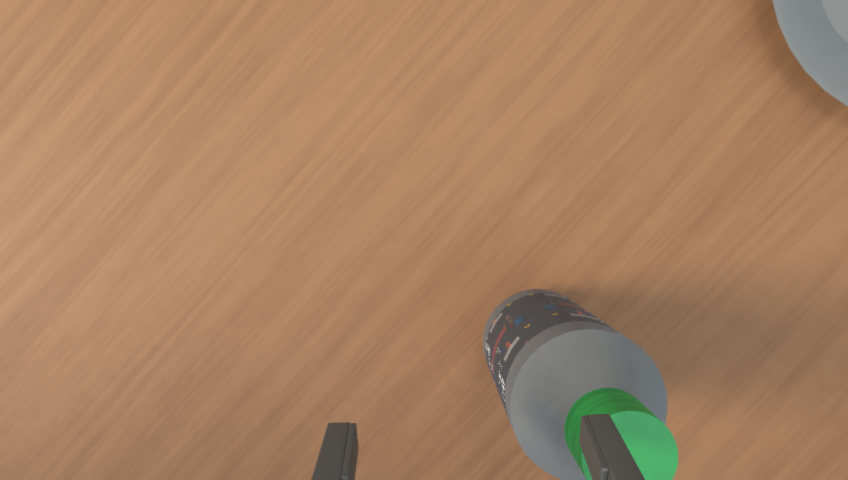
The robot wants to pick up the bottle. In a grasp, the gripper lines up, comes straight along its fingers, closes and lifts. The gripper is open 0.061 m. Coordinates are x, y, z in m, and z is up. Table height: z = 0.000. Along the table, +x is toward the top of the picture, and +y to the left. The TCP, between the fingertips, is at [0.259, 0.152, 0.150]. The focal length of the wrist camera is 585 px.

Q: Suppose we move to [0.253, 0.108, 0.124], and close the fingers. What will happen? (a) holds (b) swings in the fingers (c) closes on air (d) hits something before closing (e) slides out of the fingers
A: a

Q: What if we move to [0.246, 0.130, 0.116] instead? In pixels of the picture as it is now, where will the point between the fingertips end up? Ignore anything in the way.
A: [526, 430]

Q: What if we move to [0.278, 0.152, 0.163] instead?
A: [473, 377]

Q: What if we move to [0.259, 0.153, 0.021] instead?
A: [447, 330]

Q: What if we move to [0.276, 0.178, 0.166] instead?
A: [369, 387]

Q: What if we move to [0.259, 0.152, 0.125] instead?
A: [462, 401]

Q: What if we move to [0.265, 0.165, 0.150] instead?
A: [421, 409]

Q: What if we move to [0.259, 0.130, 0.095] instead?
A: [518, 373]

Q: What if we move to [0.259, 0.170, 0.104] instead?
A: [408, 380]
